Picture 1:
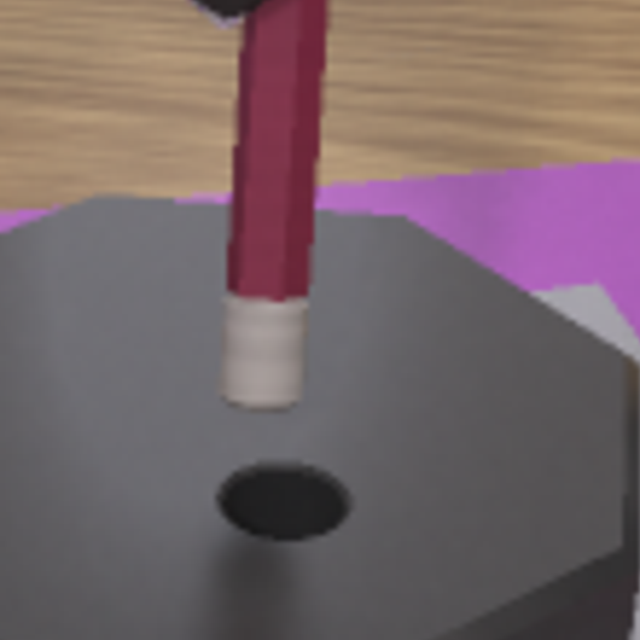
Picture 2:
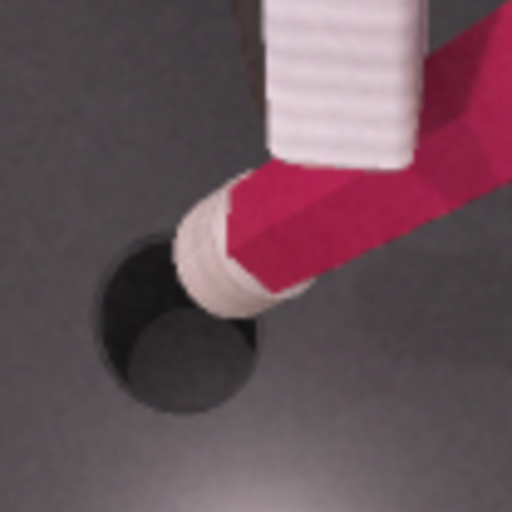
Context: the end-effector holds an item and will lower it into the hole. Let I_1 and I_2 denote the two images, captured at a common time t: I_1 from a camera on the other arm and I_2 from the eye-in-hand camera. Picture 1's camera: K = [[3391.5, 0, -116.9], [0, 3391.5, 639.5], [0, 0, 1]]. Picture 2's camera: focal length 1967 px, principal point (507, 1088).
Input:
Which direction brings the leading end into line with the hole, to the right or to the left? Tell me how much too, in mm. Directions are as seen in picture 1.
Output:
3 mm right
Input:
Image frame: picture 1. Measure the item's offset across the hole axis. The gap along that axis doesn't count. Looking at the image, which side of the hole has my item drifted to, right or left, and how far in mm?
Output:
Left, 3 mm
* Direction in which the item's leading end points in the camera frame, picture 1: [-0.03, 0.94, 0.33]
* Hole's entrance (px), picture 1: (284, 500)
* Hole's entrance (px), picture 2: (178, 323)
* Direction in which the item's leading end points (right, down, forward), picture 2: [-0.44, -0.19, 0.88]
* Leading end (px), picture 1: (260, 404)
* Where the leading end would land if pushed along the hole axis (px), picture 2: (226, 279)
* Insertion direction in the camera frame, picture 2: [-0.12, -0.23, 0.96]
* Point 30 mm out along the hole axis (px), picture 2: (159, 253)
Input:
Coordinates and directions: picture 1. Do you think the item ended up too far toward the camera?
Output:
No
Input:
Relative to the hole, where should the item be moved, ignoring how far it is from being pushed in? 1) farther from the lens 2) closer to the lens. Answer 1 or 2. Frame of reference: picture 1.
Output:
2
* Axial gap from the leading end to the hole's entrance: 8 mm
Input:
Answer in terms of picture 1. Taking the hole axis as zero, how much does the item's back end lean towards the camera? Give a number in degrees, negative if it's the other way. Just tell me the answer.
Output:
-19
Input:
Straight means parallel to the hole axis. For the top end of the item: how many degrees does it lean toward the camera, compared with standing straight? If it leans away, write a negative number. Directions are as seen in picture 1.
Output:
-19°
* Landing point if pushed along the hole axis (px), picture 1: (255, 475)
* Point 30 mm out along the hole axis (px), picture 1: (301, 229)
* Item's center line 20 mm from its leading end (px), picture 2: (327, 202)
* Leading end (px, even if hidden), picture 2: (225, 260)
